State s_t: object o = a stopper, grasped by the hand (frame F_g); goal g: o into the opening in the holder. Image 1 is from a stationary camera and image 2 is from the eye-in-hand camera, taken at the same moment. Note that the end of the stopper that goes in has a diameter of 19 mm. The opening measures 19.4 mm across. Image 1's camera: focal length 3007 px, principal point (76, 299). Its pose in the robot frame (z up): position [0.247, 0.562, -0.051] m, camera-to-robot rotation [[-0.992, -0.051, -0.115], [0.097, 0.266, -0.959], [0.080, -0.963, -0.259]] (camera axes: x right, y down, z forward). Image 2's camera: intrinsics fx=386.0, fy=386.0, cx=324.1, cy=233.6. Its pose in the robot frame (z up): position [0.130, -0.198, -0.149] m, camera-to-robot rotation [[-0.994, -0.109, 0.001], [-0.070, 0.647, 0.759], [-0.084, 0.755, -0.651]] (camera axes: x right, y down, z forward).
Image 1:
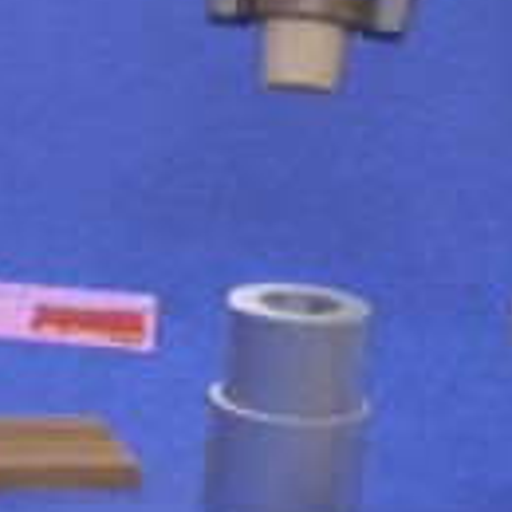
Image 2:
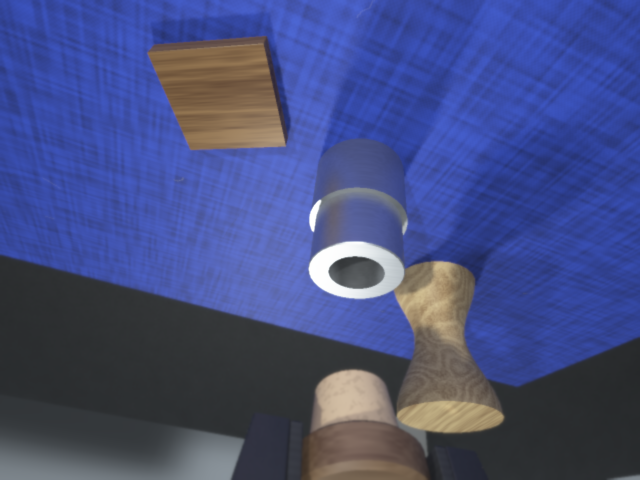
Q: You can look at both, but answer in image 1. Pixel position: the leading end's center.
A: (298, 88)

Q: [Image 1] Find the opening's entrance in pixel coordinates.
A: (300, 302)

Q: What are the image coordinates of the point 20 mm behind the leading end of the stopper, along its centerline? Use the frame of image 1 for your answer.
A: (308, 2)

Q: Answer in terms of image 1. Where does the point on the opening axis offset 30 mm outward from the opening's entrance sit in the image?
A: (313, 174)

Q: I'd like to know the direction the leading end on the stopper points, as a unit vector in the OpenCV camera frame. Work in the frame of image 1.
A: [-0.12, 0.99, -0.07]

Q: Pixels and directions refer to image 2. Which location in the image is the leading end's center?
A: (351, 394)

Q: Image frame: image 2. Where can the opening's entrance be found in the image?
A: (356, 273)

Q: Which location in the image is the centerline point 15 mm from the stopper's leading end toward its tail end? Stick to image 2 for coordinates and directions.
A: (356, 461)

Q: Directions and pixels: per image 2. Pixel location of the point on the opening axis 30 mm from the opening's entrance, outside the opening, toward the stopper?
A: (353, 358)

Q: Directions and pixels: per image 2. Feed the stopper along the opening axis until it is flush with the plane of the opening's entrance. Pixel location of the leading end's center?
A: (357, 240)

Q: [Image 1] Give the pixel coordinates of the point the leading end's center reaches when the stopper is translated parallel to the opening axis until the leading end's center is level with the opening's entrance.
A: (278, 282)

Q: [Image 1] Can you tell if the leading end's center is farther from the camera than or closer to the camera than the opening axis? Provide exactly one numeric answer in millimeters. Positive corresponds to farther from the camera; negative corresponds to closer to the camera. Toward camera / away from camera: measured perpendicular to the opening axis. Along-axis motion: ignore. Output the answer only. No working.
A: 16.6

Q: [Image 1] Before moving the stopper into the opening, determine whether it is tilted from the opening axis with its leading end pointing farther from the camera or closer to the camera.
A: Closer

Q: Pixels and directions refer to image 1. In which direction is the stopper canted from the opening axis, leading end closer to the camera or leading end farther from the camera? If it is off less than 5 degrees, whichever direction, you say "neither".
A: Closer

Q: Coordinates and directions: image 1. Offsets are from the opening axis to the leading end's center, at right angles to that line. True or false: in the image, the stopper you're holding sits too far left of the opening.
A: True
